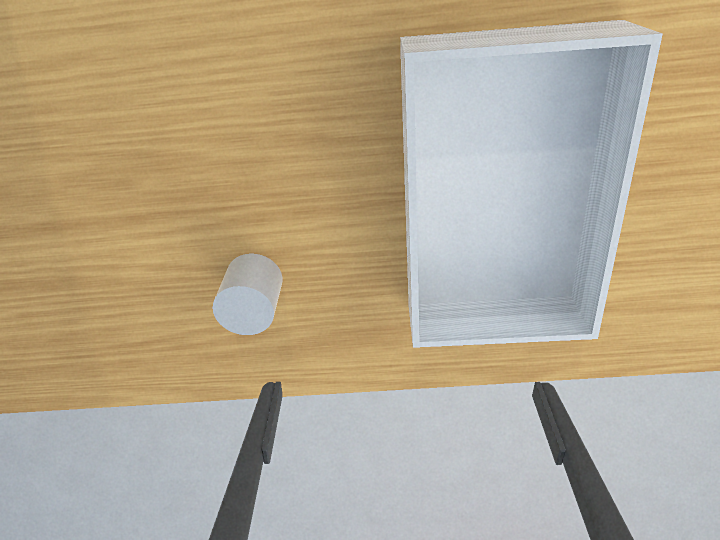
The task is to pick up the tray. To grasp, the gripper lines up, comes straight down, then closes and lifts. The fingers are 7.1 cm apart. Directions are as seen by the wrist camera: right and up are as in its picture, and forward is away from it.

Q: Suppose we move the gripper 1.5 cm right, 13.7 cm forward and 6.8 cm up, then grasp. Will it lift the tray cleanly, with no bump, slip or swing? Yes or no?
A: Yes
